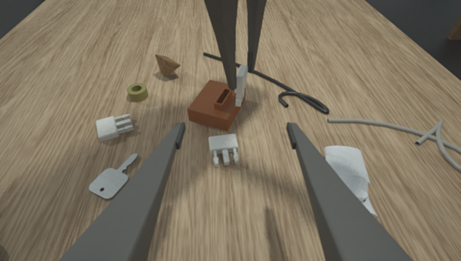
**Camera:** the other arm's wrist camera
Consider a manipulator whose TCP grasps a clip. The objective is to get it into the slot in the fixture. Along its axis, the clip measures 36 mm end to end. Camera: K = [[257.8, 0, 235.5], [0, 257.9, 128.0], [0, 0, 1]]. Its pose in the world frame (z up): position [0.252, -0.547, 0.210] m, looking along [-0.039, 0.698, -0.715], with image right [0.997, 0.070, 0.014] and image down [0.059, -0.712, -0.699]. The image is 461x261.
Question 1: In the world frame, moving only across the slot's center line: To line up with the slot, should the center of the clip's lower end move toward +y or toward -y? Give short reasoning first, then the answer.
Move to the right ≈ -18.4 mm, along [1.00, 0.08, 0.00]
Move further from the camera ≈ 12.2 mm, along [-0.08, 1.00, 0.00]
y: -18.4 × 0.08 + 12.2 × 1.0 = 10.7 mm
=> +y
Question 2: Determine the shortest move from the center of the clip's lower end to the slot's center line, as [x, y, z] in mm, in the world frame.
[-19.3, 10.7, 0.0]
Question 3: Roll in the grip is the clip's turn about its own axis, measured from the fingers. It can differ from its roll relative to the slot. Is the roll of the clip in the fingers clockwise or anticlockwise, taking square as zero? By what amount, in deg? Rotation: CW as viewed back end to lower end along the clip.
anticlockwise, 22°
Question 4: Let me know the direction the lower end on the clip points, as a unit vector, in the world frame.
[-0.03, -0.16, -0.99]
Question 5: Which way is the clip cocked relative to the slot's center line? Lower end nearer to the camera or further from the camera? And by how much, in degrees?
nearer, 9°
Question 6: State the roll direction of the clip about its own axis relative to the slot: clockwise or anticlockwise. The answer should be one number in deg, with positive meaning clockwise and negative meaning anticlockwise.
-9
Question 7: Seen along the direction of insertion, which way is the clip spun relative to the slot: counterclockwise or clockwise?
It's spun counterclockwise.
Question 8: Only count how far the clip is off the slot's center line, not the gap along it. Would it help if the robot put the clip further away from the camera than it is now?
Yes
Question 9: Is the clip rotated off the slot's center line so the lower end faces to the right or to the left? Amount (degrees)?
left, 3°
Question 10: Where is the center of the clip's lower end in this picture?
[239, 101]
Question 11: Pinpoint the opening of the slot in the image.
[223, 96]
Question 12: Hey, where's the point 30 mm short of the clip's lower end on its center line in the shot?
[241, 75]
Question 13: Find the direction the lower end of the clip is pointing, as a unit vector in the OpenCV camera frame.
[-0.06, 0.80, 0.59]
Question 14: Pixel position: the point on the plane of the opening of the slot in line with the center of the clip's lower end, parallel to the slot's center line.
[239, 103]
